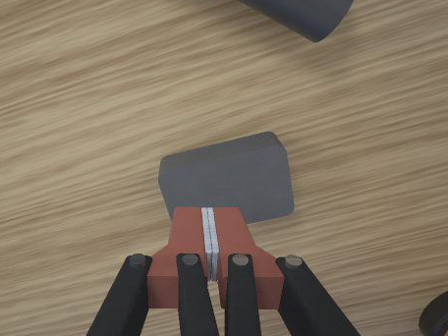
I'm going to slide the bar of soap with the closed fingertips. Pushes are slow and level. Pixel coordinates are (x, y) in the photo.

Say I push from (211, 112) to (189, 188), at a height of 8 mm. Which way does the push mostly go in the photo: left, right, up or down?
down

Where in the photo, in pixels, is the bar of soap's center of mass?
(225, 185)

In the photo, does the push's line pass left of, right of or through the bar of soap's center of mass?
Left of it

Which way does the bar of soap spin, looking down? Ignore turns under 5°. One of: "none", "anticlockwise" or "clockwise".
anticlockwise
